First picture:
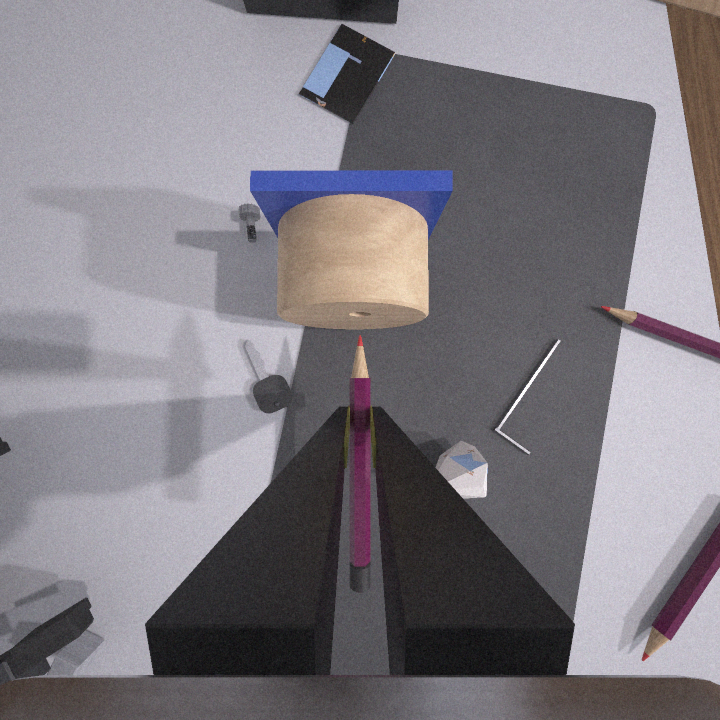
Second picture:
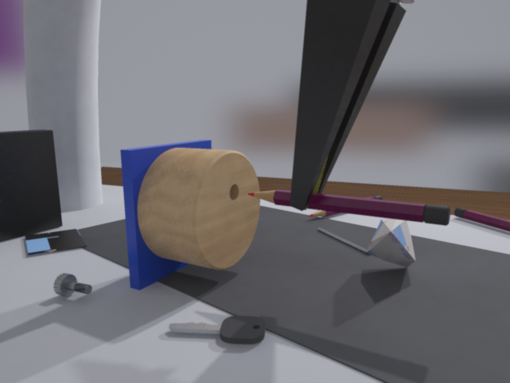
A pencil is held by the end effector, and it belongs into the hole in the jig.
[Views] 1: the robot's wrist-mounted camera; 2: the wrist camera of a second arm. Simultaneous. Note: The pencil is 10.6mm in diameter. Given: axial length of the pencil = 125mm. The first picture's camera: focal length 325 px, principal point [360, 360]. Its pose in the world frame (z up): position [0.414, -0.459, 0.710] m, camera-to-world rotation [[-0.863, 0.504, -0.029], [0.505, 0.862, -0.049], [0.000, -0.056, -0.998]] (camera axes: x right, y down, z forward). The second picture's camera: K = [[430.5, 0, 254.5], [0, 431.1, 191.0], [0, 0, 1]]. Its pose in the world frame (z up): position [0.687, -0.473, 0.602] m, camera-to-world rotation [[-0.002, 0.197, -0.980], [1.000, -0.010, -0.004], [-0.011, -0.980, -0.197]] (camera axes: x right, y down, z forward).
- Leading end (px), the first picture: [359, 335]
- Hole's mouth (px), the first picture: [360, 314]
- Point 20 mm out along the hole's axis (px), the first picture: [360, 352]
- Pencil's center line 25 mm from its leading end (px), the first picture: [359, 384]
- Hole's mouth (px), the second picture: [234, 192]
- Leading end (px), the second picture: [248, 194]
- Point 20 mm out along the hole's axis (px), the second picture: [259, 195]
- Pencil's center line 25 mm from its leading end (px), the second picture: [281, 197]
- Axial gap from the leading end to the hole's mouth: 11 mm
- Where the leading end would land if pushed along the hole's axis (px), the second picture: [234, 192]
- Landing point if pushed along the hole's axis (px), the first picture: [359, 314]
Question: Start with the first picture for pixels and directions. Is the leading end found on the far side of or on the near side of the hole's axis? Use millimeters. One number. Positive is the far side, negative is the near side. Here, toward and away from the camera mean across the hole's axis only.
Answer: 0
